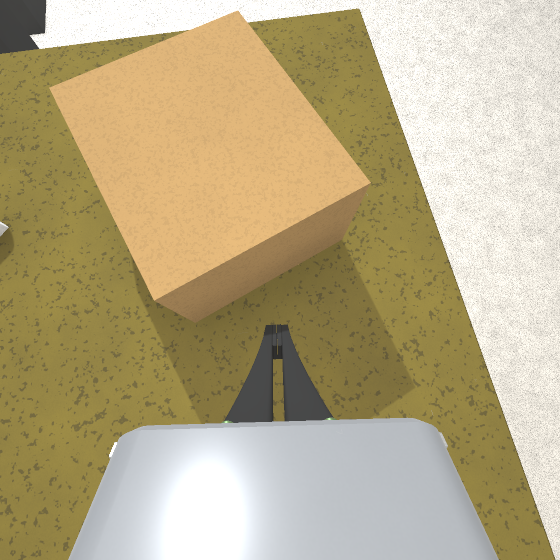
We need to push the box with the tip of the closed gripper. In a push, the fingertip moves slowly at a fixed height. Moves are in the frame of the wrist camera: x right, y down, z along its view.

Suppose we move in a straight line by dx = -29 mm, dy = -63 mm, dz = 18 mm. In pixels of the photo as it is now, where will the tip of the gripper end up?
(228, 223)

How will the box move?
It slides along with almost no turn.

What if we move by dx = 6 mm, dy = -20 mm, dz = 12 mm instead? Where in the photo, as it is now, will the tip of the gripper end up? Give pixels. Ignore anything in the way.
(287, 294)

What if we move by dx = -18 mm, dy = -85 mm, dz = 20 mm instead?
(247, 187)
